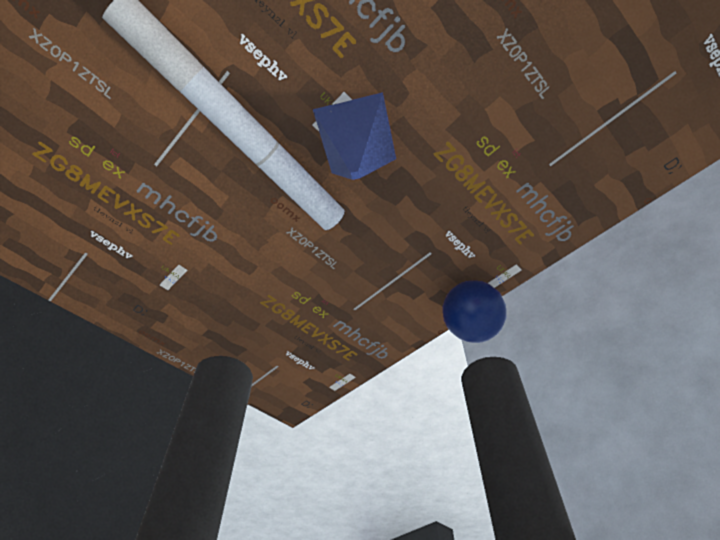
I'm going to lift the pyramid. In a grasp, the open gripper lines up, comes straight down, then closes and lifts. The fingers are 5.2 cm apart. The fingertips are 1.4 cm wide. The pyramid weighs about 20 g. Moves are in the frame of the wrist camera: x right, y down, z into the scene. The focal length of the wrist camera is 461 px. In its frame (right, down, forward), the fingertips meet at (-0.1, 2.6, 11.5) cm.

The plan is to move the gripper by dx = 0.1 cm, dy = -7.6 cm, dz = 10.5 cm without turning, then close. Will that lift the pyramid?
Yes.
